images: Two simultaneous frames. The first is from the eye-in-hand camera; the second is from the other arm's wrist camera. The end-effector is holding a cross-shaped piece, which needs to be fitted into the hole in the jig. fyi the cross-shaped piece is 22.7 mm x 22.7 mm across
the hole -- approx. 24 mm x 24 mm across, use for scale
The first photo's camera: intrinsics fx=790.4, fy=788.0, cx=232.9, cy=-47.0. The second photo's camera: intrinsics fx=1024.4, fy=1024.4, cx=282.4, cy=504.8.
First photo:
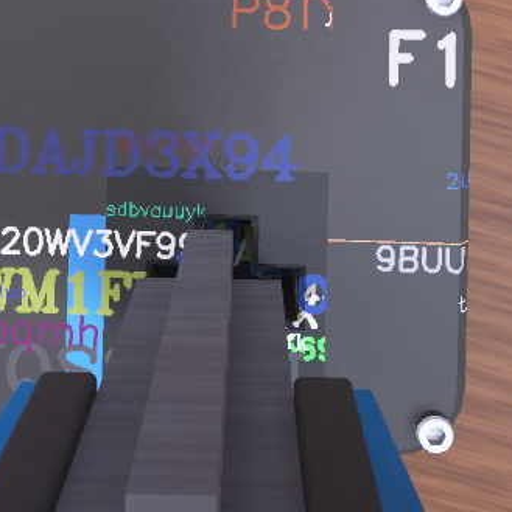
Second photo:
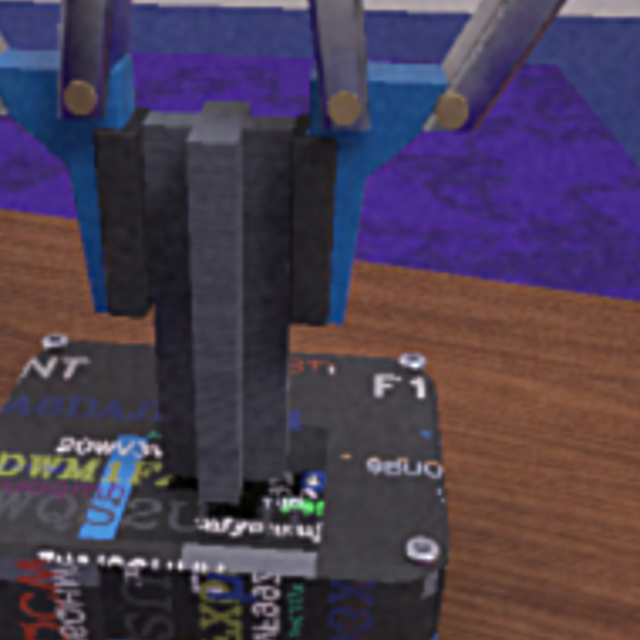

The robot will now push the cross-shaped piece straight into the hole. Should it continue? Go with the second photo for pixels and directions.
Not yet. Move the cross-shaped piece 2.4 mm to the right. Then guide it straight in.
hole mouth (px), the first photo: (224, 295)
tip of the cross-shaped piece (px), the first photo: (209, 301)
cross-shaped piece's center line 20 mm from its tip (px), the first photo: (201, 364)
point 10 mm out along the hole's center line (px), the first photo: (222, 322)
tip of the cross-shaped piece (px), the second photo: (225, 467)
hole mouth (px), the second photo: (238, 477)
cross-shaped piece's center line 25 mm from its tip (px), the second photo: (223, 347)
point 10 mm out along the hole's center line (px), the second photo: (238, 432)
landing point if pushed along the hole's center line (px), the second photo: (225, 477)
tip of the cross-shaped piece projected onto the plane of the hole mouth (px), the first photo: (210, 295)
